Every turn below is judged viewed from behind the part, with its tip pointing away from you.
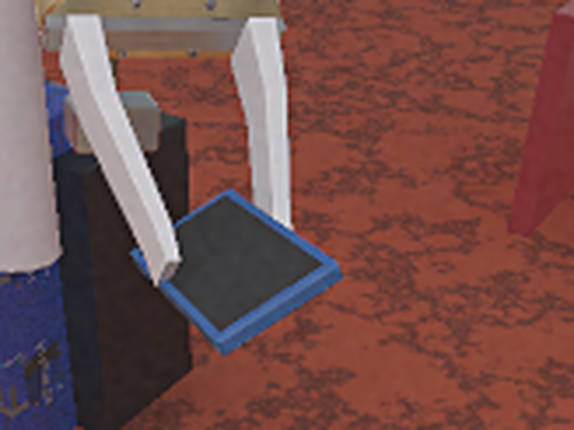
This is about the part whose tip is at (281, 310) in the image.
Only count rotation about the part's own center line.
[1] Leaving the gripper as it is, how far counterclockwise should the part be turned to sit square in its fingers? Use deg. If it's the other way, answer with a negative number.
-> 28
